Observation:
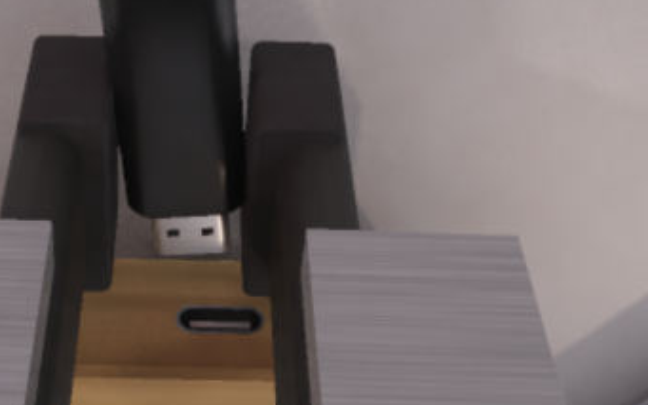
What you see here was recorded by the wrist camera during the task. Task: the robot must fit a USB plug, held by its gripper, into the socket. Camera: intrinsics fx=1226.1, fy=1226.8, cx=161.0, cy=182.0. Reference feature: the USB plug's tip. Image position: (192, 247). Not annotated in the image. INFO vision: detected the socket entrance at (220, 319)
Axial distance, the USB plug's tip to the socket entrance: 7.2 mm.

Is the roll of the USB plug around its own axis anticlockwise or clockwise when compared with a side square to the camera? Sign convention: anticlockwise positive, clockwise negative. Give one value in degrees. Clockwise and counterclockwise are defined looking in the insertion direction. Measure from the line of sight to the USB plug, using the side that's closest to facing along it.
-5

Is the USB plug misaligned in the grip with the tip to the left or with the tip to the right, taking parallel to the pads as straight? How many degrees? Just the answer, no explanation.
Right, 6°

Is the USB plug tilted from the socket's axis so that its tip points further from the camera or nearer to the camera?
Nearer

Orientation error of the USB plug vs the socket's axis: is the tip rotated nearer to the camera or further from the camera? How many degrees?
Nearer, 4°

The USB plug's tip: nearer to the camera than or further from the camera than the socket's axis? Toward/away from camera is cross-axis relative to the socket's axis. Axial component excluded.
Further

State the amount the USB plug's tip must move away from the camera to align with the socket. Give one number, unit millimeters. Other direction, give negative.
-4.0

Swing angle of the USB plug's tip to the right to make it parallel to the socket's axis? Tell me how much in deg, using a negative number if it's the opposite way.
-5

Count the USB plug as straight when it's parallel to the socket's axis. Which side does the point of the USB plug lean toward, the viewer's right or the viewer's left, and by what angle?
The viewer's right, 5°
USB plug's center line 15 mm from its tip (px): (181, 136)
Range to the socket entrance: 13.6 cm
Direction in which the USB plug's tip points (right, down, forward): [0.09, 0.78, 0.62]
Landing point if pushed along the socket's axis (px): (192, 292)
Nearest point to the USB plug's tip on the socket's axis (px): (221, 275)
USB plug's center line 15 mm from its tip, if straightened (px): (193, 143)
